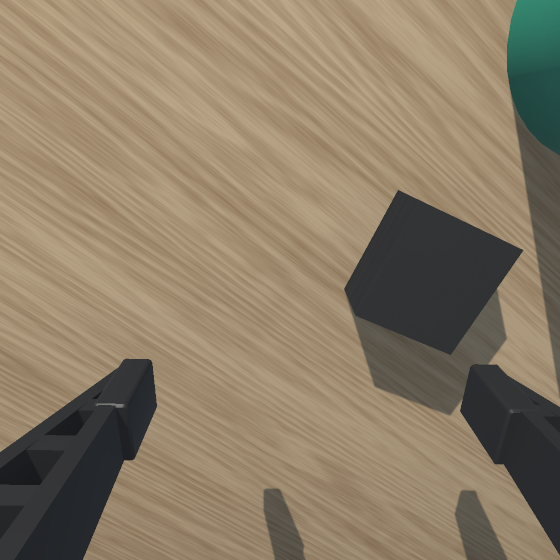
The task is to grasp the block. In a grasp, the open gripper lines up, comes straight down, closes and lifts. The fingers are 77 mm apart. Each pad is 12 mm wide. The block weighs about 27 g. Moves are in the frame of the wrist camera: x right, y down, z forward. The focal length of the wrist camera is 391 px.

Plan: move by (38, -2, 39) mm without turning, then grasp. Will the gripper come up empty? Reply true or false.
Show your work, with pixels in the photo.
Open fingertips: (300, 349) and (519, 353)
Their height above the table: 13 mm
Way in: clear.
The fingers overlap it by 9 mm from their tips.
They only catch its edge, so the first finger pushes it aside.
Answer: true

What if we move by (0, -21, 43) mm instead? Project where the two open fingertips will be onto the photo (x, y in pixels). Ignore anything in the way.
(193, 294) and (408, 298)

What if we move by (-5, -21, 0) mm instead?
(134, 296) and (443, 302)

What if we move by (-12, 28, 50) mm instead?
(165, 423) and (368, 426)
